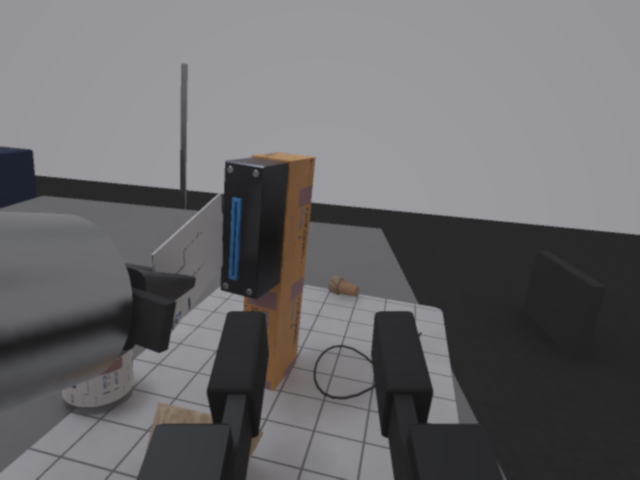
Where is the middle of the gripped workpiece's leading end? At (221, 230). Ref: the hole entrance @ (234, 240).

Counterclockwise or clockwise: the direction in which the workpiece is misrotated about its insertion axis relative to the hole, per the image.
clockwise
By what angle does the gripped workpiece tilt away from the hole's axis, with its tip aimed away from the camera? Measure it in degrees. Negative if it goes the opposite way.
5
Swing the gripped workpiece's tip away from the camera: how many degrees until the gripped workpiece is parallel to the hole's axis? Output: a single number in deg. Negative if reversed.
-5
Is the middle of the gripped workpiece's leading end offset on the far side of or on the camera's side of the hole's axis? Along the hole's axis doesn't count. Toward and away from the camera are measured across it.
camera's side
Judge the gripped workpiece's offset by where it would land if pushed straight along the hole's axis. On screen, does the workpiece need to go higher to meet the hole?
No
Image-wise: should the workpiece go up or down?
Down
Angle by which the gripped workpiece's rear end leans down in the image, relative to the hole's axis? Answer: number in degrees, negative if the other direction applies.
15
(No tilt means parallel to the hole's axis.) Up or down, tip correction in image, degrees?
Down 15°
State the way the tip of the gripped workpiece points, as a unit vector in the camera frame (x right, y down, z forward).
[0.17, -0.43, 0.89]
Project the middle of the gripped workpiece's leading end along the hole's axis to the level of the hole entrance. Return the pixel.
(233, 225)
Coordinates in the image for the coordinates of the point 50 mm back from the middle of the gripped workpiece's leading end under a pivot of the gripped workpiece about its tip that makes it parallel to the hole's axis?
(171, 249)
